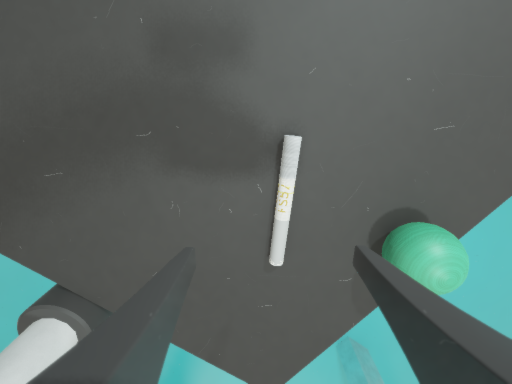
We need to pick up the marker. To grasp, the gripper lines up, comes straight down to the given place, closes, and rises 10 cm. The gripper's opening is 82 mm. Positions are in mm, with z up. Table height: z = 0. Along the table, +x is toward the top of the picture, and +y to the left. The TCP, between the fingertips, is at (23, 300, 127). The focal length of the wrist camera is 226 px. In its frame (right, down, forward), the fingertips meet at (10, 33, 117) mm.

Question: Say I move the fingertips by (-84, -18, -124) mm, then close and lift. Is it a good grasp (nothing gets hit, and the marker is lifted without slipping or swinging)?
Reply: Yes.

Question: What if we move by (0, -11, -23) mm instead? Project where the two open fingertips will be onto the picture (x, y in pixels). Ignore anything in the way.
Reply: (222, 234) and (355, 233)

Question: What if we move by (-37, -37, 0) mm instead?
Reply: (266, 311) and (409, 309)

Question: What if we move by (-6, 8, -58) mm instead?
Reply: (204, 219) and (311, 218)

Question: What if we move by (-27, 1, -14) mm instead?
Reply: (203, 280) and (336, 278)

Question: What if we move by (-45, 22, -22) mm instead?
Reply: (177, 294) and (299, 292)

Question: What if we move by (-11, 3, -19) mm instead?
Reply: (199, 253) and (332, 252)

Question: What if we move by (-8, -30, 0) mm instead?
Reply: (253, 269) and (407, 267)
